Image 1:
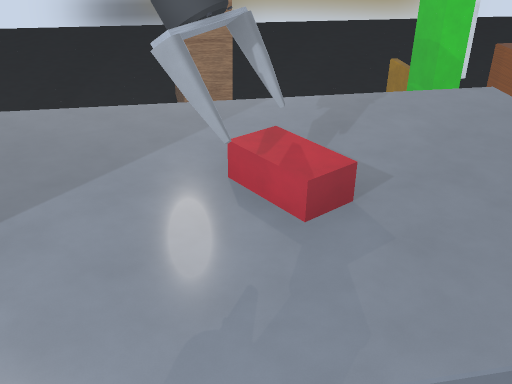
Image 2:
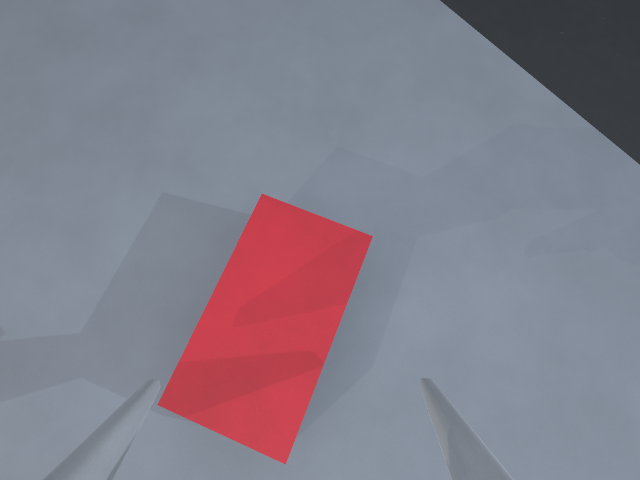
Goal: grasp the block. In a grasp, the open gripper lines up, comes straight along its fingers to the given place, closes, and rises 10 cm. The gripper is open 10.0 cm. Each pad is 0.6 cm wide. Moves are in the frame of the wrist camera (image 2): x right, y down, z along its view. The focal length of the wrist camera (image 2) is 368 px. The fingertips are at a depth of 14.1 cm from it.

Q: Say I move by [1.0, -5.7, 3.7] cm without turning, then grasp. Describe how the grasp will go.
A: The fingers miss it, and close on air.

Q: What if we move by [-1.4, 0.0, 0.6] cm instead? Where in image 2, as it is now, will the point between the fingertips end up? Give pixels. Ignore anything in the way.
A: [255, 377]

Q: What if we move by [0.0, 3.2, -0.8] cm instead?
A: [288, 479]

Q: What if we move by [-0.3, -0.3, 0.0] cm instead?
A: [282, 375]

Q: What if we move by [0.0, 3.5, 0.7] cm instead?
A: [291, 464]

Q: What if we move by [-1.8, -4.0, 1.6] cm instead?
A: [252, 274]

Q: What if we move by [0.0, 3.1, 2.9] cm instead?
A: [295, 425]

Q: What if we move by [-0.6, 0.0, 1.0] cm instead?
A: [277, 373]
